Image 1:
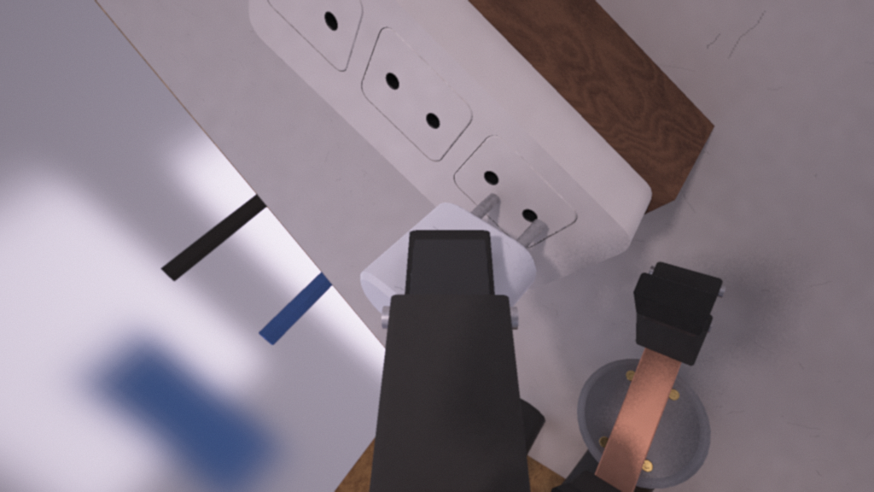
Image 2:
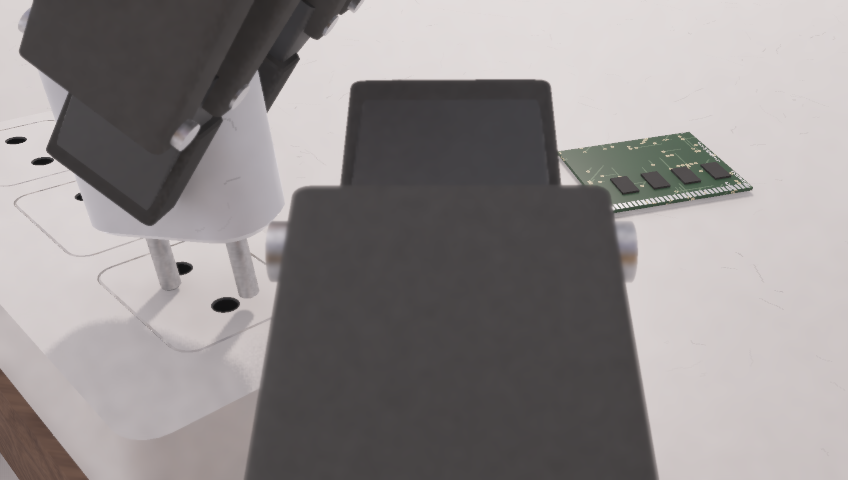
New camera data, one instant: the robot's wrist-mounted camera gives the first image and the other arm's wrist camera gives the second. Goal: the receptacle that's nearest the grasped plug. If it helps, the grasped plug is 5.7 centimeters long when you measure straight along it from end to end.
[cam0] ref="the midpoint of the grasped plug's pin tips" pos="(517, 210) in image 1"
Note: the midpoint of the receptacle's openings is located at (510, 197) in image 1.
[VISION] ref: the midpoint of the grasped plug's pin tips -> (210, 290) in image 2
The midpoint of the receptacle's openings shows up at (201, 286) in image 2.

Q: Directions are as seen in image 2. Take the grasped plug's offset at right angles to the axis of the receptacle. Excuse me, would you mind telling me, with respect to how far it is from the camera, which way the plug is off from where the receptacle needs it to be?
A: Too near the camera

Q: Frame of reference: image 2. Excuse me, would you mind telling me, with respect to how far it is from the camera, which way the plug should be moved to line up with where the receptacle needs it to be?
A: Farther from the camera

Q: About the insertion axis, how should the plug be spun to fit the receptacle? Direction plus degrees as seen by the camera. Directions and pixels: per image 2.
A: CW 29°

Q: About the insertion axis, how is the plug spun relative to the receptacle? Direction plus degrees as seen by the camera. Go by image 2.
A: CCW 29°
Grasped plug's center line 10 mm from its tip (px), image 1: (500, 227)
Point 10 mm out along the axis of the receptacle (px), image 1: (497, 214)
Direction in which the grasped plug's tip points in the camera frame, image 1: [0.66, -0.61, 0.44]
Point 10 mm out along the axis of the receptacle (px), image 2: (197, 246)
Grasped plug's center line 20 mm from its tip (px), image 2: (187, 207)
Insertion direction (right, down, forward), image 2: [-0.04, 0.87, 0.49]
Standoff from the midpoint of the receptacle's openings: 1.6 mm
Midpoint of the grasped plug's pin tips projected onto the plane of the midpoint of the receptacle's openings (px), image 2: (210, 296)
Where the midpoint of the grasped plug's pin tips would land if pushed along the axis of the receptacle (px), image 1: (519, 207)

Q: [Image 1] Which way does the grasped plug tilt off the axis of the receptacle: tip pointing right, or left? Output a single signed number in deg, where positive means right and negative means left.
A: 6

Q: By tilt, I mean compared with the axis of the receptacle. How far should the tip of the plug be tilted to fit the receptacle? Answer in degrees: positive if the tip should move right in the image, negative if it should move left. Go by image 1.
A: -6°
